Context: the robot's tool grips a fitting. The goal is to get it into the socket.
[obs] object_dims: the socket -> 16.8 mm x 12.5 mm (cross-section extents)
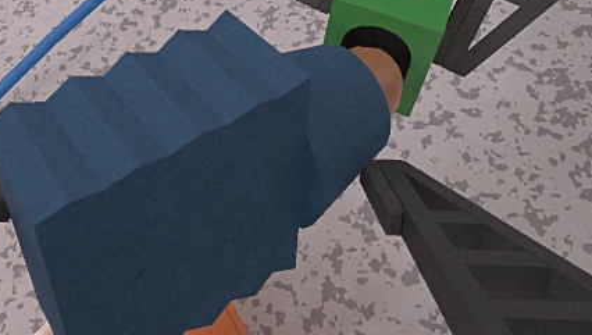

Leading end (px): (380, 79)
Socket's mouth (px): (372, 60)
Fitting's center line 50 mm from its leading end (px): (136, 216)
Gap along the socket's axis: 2.8 mm
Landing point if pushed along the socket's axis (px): (384, 69)
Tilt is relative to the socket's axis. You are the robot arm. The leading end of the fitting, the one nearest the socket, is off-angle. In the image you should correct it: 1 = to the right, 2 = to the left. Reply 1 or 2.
2
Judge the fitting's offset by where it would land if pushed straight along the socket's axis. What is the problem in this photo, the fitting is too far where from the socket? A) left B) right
B
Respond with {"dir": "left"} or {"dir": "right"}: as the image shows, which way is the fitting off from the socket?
{"dir": "right"}
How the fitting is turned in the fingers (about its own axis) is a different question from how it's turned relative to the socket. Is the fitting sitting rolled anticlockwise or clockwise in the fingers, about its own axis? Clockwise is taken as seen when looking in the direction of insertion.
Anticlockwise
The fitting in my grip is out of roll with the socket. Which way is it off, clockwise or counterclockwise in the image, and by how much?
Counterclockwise, by 9°.
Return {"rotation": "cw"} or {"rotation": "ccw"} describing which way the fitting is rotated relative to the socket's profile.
{"rotation": "ccw"}
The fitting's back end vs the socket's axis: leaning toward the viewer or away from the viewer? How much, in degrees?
Toward, 1 degree
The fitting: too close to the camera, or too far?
Too far
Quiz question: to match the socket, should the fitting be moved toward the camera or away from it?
Toward it
